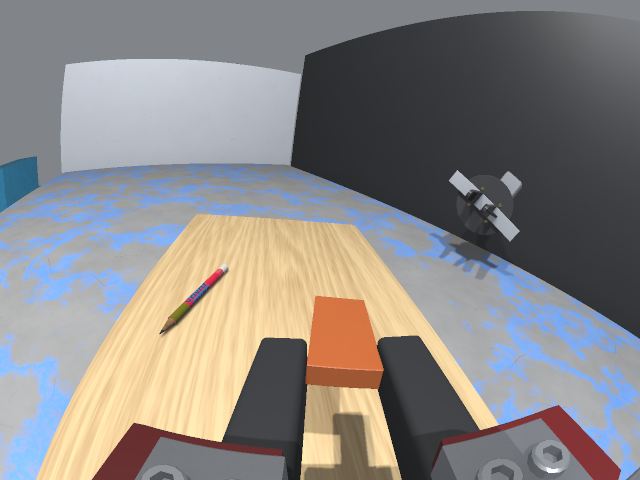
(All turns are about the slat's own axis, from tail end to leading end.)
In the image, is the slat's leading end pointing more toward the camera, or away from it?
Away

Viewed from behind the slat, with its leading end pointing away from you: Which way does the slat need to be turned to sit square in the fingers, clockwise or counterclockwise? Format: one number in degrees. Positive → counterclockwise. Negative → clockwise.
6
